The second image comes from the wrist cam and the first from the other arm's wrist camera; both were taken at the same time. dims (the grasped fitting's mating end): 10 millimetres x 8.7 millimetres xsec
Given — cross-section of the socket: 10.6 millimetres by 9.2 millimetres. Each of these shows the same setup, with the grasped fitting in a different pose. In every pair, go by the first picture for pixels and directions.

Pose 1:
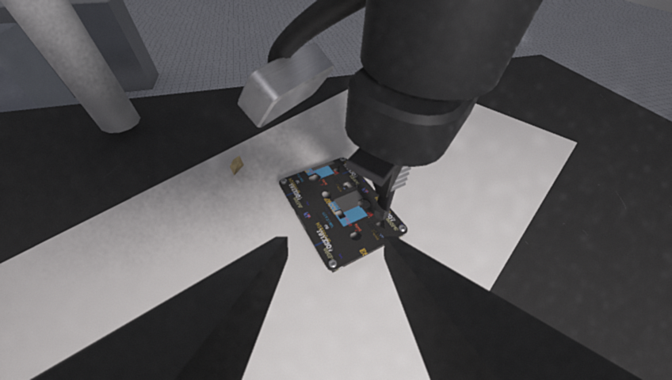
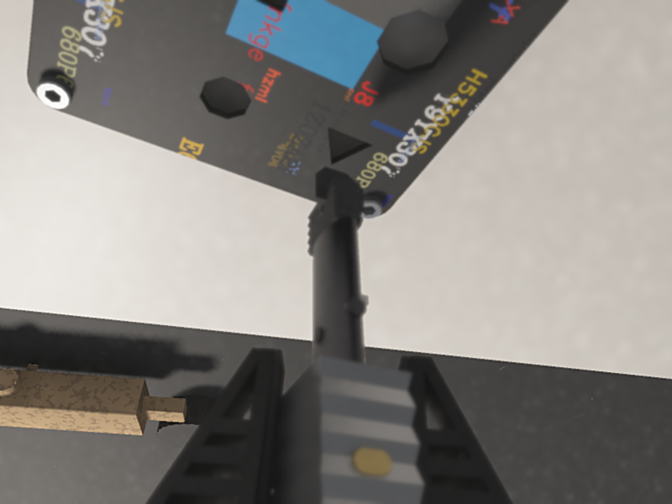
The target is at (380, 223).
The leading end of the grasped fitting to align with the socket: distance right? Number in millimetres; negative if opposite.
+1.8
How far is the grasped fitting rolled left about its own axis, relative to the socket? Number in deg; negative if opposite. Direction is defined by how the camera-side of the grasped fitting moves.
-1.8
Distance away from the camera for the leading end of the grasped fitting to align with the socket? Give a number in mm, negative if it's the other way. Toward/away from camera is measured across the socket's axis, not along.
+1.7
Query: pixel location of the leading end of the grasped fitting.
(379, 218)
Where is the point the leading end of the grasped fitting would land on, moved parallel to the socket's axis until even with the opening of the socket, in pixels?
(378, 224)

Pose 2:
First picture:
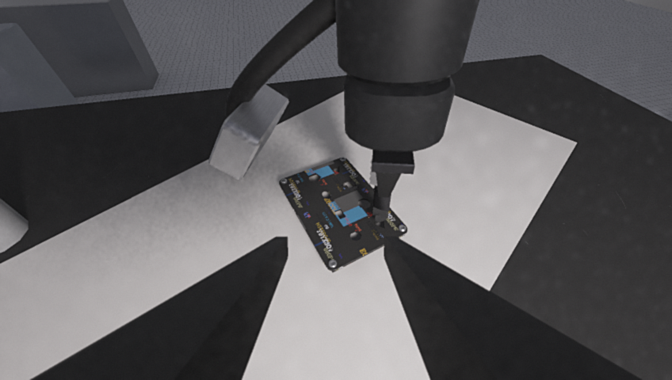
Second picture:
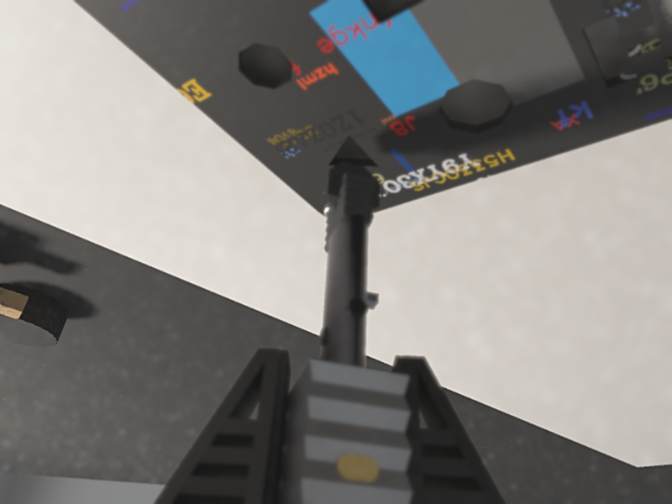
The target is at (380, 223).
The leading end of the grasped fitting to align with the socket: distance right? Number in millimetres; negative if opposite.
+1.5
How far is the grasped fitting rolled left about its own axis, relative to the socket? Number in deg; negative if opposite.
-37.0
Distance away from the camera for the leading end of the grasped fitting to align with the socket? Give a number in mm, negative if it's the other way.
-0.1
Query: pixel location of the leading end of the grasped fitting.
(379, 220)
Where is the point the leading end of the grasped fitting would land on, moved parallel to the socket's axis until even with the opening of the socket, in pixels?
(379, 223)

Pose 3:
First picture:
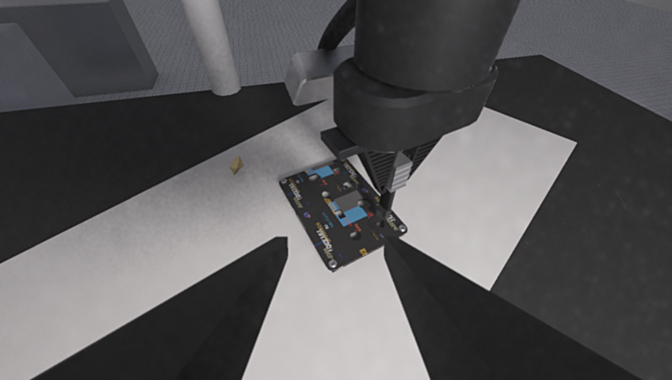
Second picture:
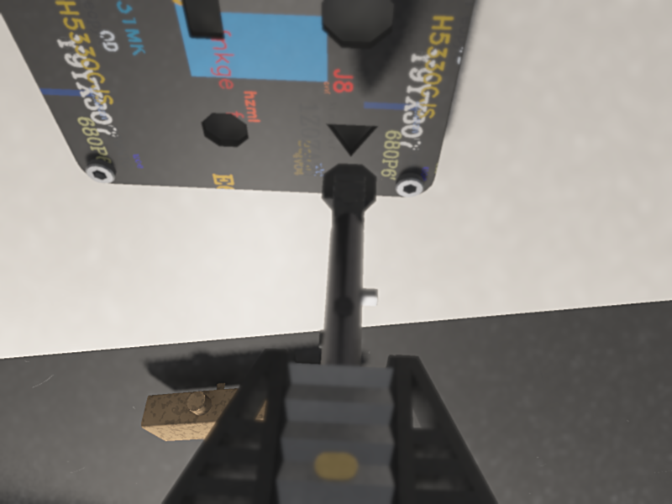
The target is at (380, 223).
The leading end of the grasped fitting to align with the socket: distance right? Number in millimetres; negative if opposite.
0.0
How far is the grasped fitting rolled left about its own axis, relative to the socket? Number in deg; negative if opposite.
0.0
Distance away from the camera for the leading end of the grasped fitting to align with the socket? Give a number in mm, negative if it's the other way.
0.0
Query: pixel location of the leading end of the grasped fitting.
(382, 217)
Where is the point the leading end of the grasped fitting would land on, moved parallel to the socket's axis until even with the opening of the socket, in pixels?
(380, 223)

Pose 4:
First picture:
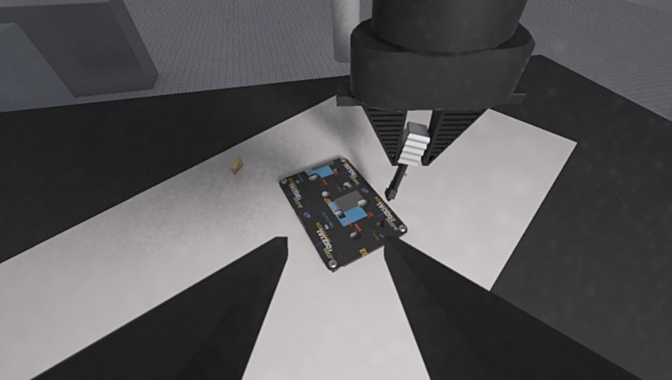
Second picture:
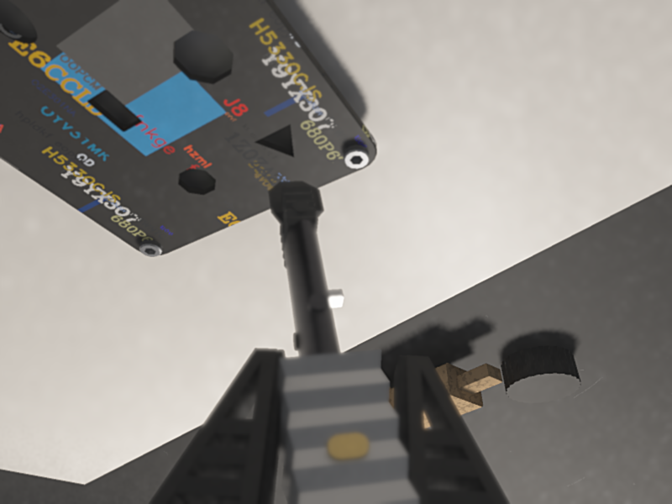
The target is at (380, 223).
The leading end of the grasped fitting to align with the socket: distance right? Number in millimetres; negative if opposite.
-1.7
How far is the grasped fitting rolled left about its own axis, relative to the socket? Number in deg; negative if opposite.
+38.2
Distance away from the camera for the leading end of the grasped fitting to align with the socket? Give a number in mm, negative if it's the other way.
-9.5
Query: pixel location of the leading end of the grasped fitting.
(388, 200)
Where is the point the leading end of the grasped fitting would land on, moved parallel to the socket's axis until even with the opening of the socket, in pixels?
(384, 216)
